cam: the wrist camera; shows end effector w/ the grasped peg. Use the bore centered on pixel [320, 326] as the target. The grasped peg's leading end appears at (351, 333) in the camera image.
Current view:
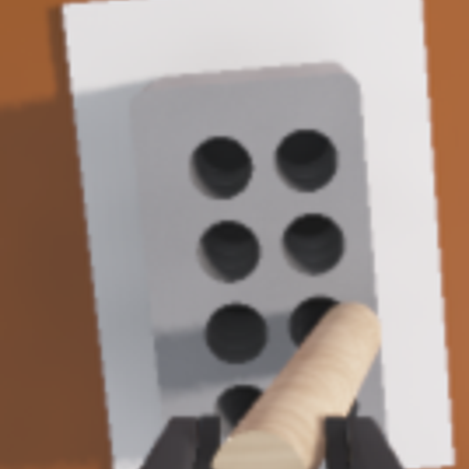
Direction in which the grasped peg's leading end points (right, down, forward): [0.19, -0.07, 0.98]
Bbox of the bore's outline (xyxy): [288, 295, 351, 357]
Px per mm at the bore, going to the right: 5.4

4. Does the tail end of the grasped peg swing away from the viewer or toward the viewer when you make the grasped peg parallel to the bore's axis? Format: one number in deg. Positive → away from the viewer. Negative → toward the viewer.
6
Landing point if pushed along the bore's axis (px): (350, 328)

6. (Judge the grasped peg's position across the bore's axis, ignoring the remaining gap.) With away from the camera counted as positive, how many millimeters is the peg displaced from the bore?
1.4 mm

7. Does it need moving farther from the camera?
No.

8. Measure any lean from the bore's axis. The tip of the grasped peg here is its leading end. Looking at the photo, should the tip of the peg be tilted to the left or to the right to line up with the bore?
To the left.

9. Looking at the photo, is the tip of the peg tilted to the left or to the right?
To the right.
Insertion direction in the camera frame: [0.00, -0.14, 0.99]
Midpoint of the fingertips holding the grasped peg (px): (272, 428)

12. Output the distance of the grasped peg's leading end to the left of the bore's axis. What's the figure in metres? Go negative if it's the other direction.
-0.0054

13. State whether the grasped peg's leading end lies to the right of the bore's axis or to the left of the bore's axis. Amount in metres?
Right, 0.0054 m
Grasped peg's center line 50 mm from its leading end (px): (306, 404)
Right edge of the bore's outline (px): (351, 320)
